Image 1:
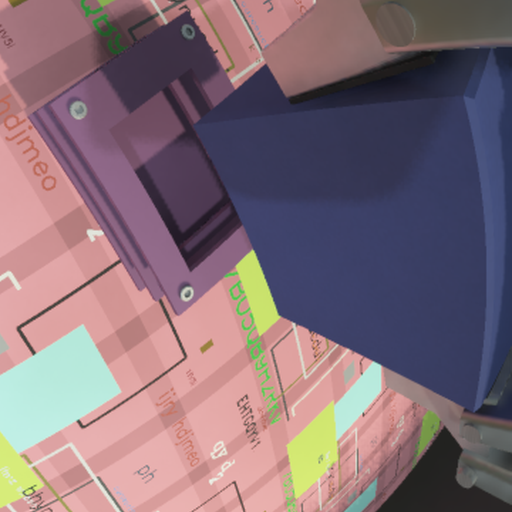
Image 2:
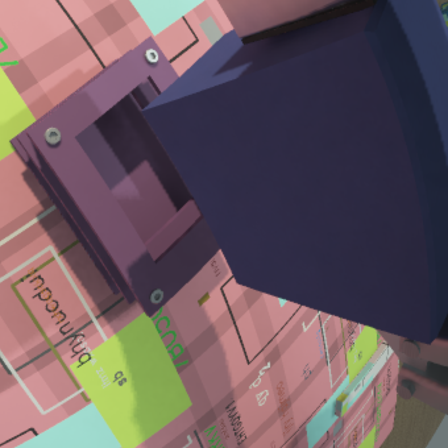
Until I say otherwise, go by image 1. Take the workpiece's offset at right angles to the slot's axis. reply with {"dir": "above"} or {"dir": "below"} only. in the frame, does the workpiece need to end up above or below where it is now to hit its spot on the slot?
{"dir": "above"}
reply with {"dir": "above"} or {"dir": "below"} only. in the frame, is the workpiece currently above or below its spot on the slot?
{"dir": "below"}
